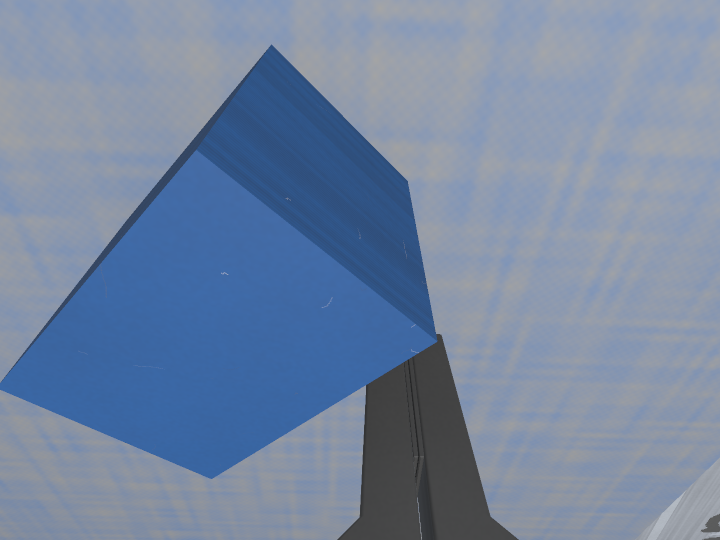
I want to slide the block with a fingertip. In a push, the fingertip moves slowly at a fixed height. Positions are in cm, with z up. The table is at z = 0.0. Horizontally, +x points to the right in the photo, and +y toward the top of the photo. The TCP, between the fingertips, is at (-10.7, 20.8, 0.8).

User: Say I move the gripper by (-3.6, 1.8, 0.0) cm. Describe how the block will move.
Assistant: It slides, and turns clockwise by about 40° (seen from above).
